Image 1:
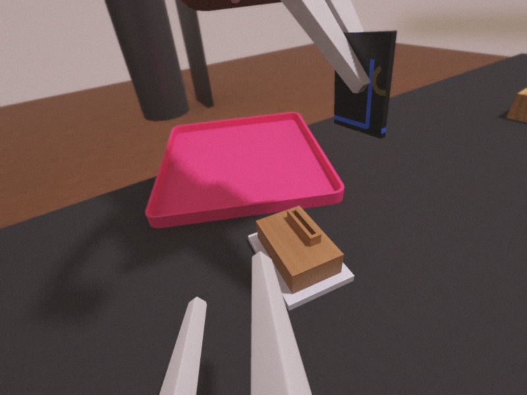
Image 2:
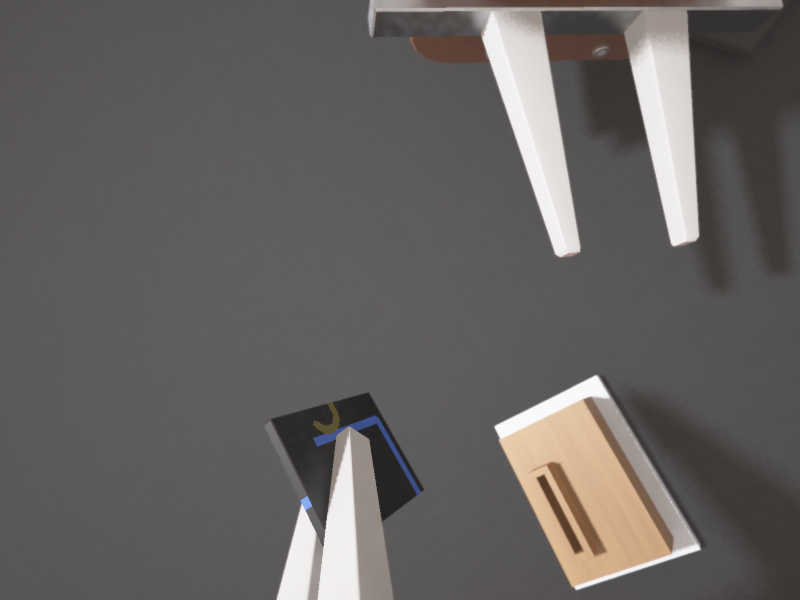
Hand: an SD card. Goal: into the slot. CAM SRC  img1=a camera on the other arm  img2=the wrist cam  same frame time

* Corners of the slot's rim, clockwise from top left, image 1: (291, 211), (295, 209), (316, 233), (311, 234)
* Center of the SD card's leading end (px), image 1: (357, 130)
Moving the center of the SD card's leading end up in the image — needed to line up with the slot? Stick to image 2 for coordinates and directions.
No
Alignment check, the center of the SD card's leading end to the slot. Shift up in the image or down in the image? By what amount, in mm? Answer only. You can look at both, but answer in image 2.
32 mm down
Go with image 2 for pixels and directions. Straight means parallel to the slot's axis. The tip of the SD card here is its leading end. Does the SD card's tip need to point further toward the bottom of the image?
Yes
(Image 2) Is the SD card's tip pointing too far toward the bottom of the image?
No
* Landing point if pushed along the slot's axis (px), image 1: (339, 261)
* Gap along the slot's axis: 74 mm
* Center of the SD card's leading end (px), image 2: (392, 441)
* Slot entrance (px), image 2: (559, 513)
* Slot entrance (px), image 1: (303, 221)
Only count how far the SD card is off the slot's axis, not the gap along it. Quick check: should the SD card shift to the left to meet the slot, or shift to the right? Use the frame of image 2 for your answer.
It should shift to the right.
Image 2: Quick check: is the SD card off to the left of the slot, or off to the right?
It's off to the left.
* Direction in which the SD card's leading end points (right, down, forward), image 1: [0.12, 0.84, 0.53]
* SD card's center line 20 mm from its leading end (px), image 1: (360, 72)
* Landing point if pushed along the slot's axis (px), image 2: (503, 411)
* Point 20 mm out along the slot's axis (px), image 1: (303, 196)
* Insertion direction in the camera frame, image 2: [0.50, 0.11, 0.86]
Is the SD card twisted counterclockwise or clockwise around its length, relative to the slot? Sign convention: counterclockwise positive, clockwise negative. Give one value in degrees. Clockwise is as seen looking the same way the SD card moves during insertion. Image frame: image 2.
5
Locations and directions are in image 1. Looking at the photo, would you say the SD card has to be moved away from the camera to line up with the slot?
Yes
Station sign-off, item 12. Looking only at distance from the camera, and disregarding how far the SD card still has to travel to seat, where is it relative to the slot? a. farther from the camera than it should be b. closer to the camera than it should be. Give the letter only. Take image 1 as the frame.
b
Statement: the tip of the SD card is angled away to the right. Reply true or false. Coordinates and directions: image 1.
true
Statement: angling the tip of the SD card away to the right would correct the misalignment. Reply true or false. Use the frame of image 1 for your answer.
false
